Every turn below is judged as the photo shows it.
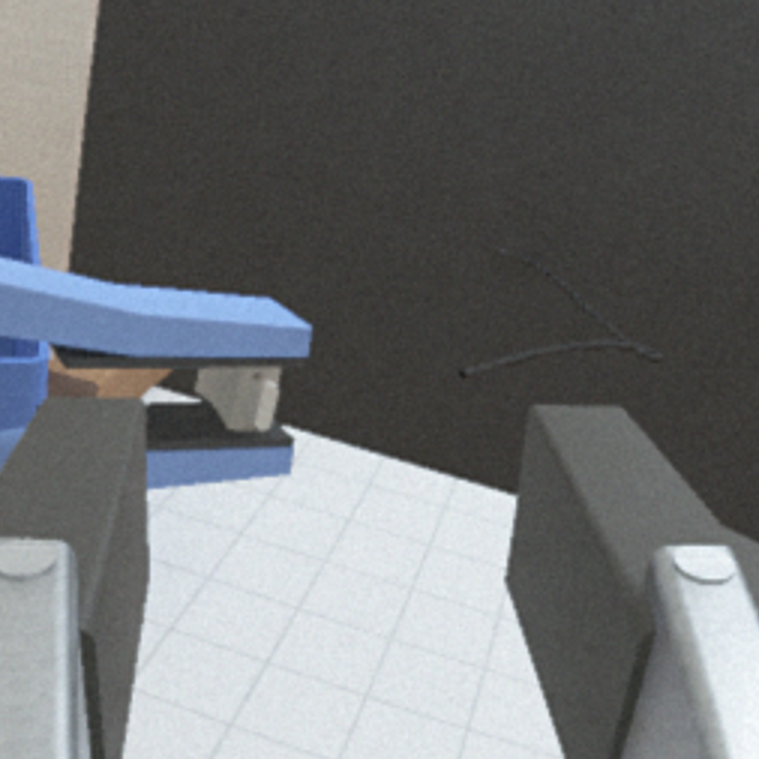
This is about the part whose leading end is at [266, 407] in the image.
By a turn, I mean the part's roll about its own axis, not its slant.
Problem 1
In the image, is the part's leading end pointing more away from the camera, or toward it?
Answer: toward
